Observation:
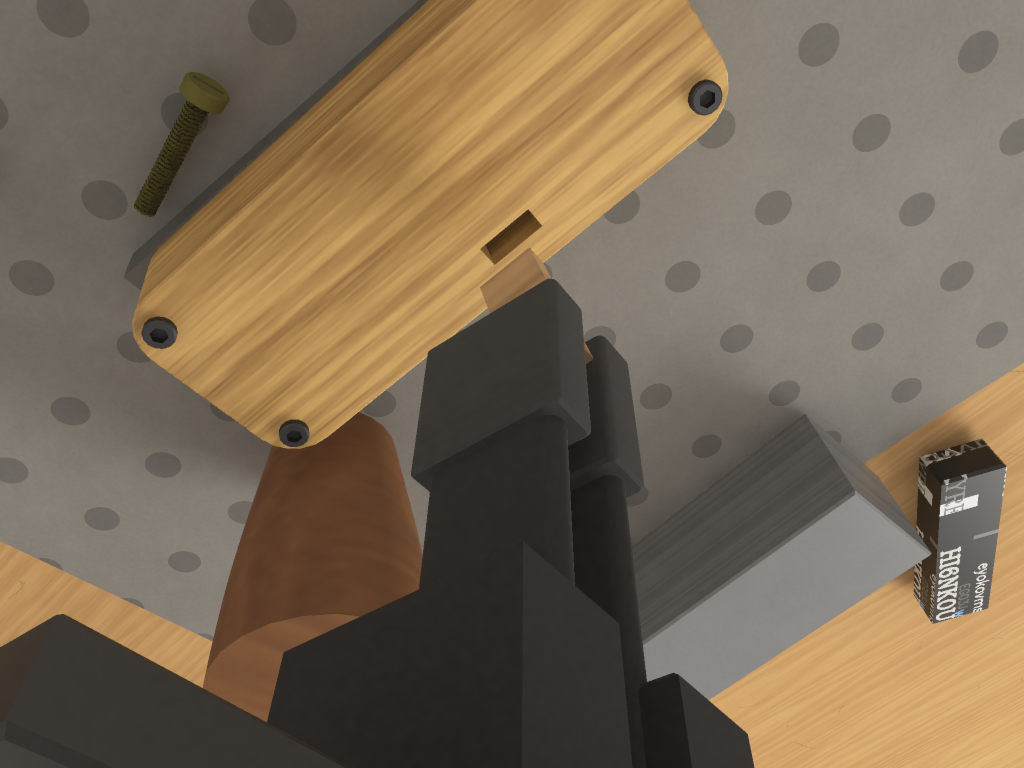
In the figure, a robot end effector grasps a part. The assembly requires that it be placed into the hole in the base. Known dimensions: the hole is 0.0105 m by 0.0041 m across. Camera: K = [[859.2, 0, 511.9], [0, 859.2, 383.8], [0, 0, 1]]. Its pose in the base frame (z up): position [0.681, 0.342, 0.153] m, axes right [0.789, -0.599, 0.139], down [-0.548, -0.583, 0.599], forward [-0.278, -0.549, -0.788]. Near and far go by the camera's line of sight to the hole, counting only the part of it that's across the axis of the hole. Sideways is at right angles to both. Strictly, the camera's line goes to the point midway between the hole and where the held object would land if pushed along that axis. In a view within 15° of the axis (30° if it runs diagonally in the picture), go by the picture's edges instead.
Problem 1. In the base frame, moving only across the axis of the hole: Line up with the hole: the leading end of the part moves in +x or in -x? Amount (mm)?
+x, 2.7 mm

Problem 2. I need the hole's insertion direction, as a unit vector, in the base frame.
[-0.09, 0.00, -1.00]

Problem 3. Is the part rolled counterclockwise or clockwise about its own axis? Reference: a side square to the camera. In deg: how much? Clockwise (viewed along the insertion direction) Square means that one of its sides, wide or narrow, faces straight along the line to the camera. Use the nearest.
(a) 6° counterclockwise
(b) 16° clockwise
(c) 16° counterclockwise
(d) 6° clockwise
c

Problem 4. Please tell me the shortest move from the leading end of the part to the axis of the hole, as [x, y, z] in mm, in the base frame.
[2.7, 0.0, -0.2]

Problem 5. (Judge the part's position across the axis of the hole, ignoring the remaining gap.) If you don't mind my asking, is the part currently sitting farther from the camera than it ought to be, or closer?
farther

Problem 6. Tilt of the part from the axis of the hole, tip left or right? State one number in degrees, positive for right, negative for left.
1

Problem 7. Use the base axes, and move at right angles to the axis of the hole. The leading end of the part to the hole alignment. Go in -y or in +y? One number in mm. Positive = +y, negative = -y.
0.0

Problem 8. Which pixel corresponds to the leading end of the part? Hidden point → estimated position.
(511, 275)

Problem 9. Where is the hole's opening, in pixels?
(511, 237)

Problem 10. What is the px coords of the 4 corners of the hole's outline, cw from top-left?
(479, 249), (528, 209), (542, 225), (494, 265)

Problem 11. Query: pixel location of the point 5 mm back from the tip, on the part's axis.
(518, 289)

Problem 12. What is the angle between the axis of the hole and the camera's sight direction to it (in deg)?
27°

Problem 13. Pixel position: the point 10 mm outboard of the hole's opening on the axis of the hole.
(524, 263)

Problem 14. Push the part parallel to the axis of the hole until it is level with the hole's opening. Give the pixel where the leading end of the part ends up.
(498, 247)

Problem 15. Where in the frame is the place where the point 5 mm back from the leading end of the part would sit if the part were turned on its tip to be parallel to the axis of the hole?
(518, 289)
